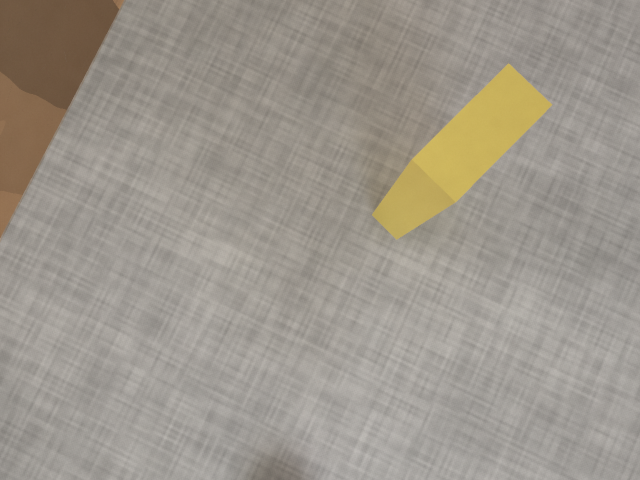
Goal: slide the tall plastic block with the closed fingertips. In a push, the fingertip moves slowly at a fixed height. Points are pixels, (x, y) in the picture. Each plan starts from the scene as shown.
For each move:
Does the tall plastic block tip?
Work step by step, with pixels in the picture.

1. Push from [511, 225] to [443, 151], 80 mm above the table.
Center of mass: [437, 174]
The push is 80 mm up, and the edge of the base is 8 mm past the center of mass.
Tipping takes table friction over about 0.1, and most tables have more.
Answer: Yes.

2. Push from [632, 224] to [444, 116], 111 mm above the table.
Center of mass: [437, 174]
The push is 111 mm up, and the edge of the base is 9 mm past the center of mass.
Tipping takes table friction over about 0.1, and most tables have more.
Answer: Yes.
